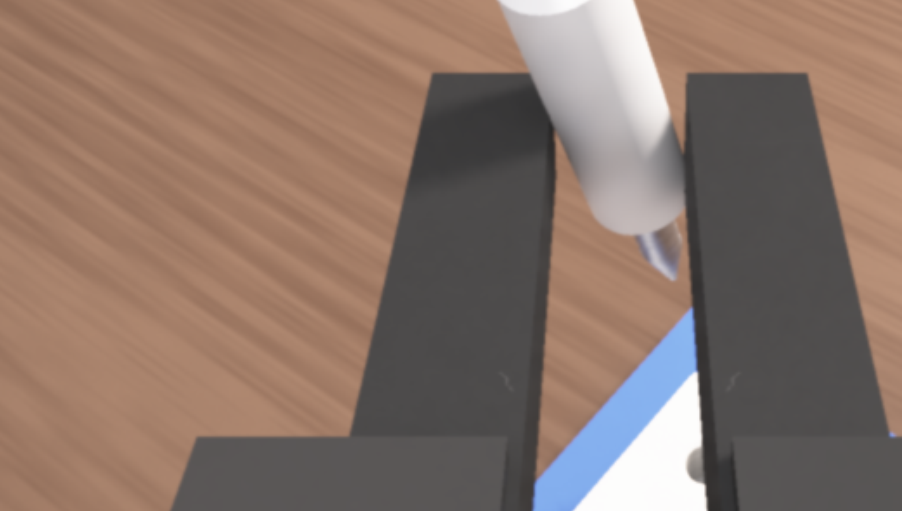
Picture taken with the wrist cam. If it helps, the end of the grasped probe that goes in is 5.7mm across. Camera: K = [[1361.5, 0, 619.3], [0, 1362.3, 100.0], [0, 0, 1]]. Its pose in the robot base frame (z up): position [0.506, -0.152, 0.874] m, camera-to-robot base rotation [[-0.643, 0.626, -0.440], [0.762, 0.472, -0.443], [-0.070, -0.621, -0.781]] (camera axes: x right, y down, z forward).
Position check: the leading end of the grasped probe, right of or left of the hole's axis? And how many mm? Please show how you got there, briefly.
Bottom at [673, 278], hole at [705, 463]
Gap along the axis ≈ 55.7 mm
Pushed straight in, it lands at [686, 452]
Its miss has a component of 17.6 px left
Scale that way ≈ 6.04 px/mm
Offset = 17.6 / 6.04 = 2.9 mm
So: Left, 2.9 mm
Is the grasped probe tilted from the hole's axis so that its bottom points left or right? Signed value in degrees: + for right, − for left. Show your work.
Bottom at [673, 278]
50 mm back along its center line: [582, 42]
If it were straight, that would be at [655, 32]
The difference has a component of 72.9 px left
At about 9.44 px/mm, that's 72.9 / 9.44 = 7.7 mm
Its rear end leans asin(7.7 / 50) = 9° that way, so its bottom points right
So: 9
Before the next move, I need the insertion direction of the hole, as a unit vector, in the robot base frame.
[0.00, 0.00, -1.00]
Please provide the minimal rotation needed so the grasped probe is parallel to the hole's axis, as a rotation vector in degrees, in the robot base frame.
[-7, -6, 0]
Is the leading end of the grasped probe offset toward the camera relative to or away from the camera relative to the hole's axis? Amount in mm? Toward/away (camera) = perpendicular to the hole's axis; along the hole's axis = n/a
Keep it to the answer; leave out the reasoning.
Away, 2.1 mm
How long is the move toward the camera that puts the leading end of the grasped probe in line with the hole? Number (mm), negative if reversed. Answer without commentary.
2.1
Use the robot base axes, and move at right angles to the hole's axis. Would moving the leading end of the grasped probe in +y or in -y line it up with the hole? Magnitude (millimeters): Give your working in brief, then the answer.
Move right ≈ 2.9 mm, along [-0.66, 0.75, 0.00]
Move away from the camera ≈ -2.1 mm, along [-0.75, -0.66, 0.00]
y: 2.9 × 0.75 + -2.1 × -0.66 = 3.6 mm
So: +y, 3.6 mm
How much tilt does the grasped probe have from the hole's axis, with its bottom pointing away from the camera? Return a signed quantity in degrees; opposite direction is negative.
0
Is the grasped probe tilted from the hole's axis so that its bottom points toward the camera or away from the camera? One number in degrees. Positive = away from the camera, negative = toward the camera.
0
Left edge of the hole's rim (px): [684, 464]
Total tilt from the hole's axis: 9°
